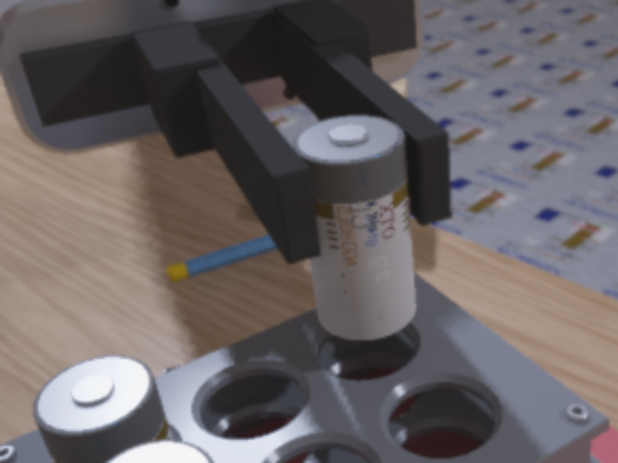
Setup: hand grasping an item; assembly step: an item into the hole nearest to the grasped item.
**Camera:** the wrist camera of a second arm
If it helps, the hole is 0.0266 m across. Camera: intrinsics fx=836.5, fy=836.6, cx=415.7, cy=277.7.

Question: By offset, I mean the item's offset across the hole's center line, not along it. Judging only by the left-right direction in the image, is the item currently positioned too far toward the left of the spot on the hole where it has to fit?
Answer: No
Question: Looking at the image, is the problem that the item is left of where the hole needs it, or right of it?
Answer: It's right of it.
